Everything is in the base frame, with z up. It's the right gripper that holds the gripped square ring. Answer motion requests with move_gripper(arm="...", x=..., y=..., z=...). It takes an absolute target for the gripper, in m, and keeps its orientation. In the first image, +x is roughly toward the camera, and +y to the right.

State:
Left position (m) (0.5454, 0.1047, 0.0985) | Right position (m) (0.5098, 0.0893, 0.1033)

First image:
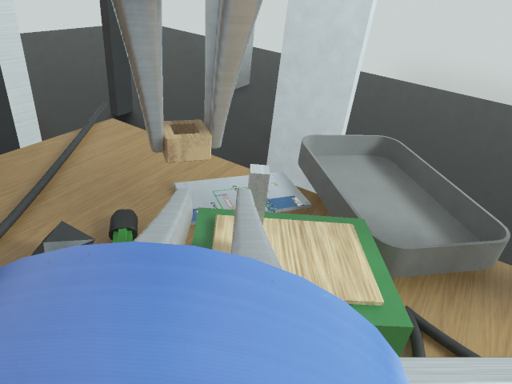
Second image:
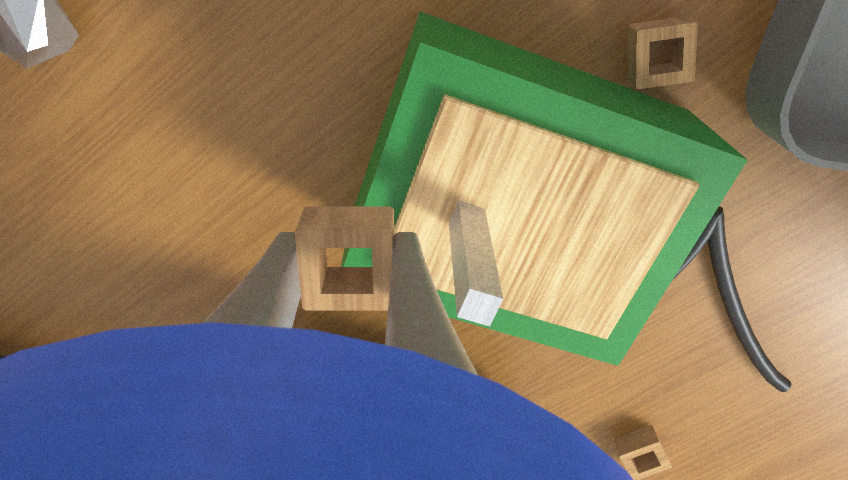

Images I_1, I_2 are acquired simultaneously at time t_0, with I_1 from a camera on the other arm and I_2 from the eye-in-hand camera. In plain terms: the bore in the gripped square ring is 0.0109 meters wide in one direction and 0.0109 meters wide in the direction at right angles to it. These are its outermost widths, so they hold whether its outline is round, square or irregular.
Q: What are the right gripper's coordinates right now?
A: (0.5098, 0.0893, 0.1033)
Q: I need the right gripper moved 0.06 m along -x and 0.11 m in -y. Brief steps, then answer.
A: Now at (0.5098, 0.0893, 0.1033)
Move by (-0.0600, -0.1100, 0.0000)
x: 0.5098 - 0.0600 = 0.4498
y: 0.0893 - 0.1100 = -0.0207
z: 0.1033 + 0.0000 = 0.1033
Answer: move_gripper(arm="right", x=0.4498, y=-0.0207, z=0.1033)
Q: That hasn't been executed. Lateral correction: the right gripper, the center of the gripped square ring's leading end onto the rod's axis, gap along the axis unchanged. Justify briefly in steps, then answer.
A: Now at (0.5098, 0.0893, 0.1033)
Move by (0.0071, 0.0332, 0.0000)
x: 0.5098 + 0.0071 = 0.5169
y: 0.0893 + 0.0332 = 0.1225
z: 0.1033 + 0.0000 = 0.1033
Answer: move_gripper(arm="right", x=0.5169, y=0.1225, z=0.1033)
